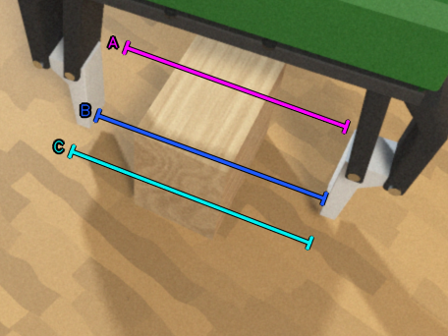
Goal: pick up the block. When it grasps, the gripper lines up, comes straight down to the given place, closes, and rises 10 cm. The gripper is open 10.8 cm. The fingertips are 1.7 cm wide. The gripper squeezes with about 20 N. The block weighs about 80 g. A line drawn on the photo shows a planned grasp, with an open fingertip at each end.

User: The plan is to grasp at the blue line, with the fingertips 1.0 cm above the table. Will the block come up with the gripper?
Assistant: Yes
